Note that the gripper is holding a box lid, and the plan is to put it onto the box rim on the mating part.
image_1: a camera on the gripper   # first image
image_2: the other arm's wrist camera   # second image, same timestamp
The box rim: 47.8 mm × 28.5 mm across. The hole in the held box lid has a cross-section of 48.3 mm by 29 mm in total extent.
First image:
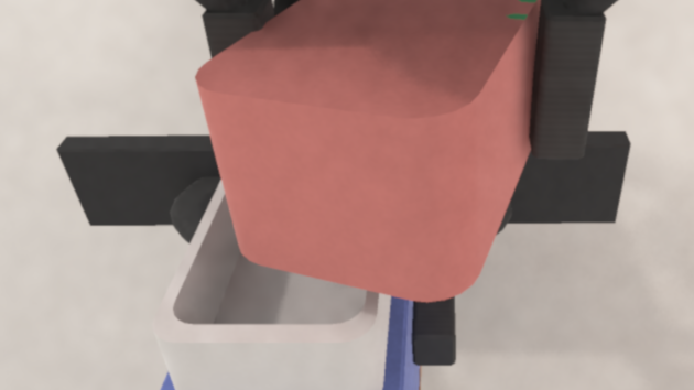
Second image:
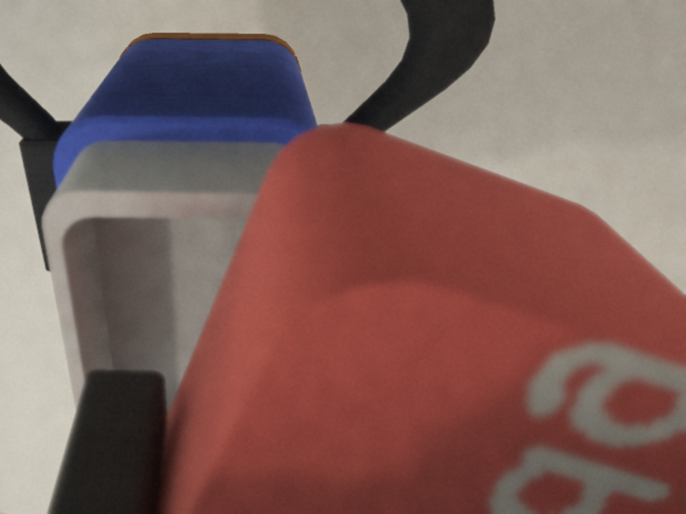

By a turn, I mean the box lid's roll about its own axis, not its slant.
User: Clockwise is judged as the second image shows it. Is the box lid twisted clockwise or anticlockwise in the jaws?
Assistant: clockwise
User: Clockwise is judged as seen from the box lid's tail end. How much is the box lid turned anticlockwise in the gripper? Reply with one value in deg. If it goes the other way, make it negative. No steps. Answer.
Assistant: -18
